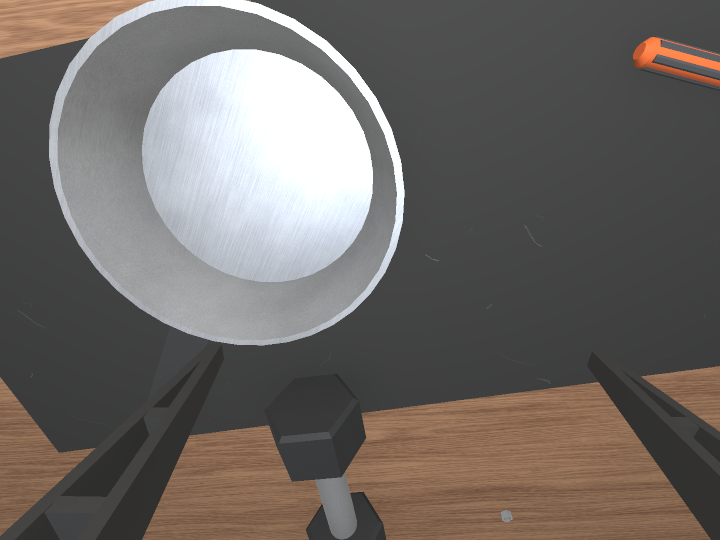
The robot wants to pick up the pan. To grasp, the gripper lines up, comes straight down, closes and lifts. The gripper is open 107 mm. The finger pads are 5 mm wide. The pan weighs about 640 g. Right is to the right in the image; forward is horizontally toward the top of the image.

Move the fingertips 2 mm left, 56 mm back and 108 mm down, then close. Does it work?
No.
